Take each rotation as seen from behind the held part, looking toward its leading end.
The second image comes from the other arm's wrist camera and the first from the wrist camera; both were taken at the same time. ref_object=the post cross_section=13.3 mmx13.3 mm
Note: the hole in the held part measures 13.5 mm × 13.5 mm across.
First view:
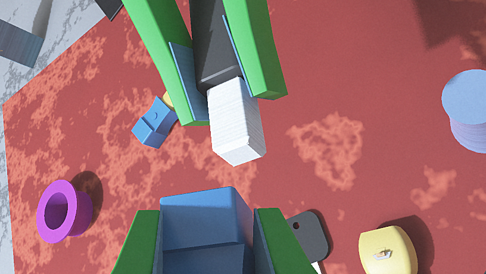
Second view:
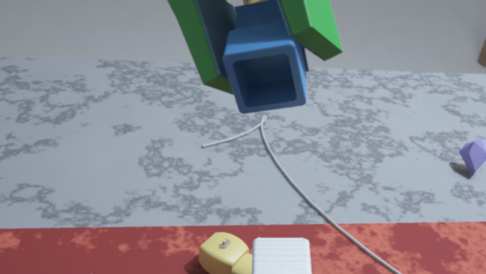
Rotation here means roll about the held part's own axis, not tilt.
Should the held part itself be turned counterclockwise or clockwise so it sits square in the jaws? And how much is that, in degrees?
Clockwise, 20°
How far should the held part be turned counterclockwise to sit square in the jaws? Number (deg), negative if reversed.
-20
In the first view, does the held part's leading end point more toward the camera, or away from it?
Away
